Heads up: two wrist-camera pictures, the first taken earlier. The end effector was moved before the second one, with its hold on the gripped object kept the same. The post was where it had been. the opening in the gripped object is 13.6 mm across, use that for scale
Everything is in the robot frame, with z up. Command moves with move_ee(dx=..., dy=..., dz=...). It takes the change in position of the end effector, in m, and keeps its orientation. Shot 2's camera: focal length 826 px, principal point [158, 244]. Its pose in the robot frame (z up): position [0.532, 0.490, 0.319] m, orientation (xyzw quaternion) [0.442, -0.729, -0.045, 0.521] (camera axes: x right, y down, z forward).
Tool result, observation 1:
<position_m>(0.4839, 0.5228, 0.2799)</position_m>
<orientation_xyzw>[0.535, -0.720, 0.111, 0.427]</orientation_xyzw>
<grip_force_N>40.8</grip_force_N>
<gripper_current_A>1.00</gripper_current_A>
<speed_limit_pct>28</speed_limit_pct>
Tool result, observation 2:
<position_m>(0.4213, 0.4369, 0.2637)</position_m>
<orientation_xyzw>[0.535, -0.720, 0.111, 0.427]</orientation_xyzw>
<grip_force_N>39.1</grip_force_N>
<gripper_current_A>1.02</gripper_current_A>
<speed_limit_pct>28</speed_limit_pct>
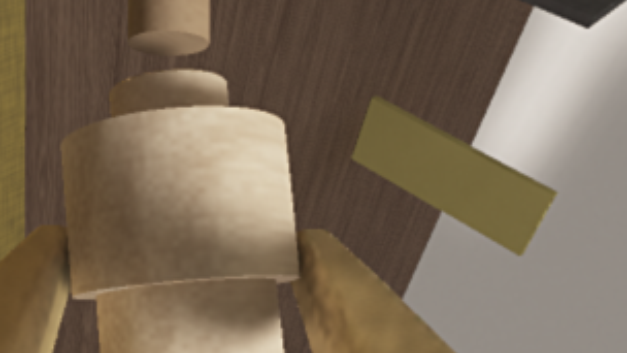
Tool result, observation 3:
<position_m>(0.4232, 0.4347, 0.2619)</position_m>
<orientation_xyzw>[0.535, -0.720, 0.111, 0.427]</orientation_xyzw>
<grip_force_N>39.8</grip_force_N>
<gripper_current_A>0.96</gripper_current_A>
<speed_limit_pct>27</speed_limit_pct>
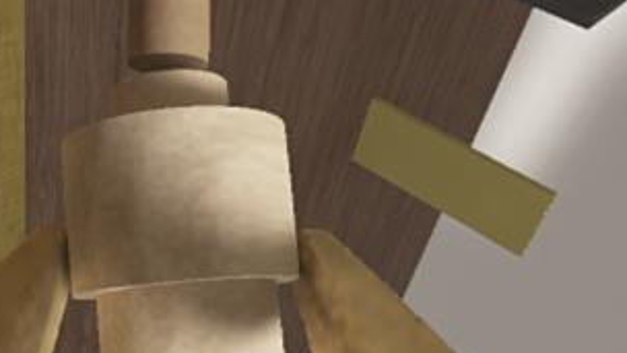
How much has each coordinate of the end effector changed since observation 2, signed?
(0.0019, -0.0022, -0.0018)
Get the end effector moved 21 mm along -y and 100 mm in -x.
move_ee(dx=-0.1000, dy=-0.0210, dz=0.0000)
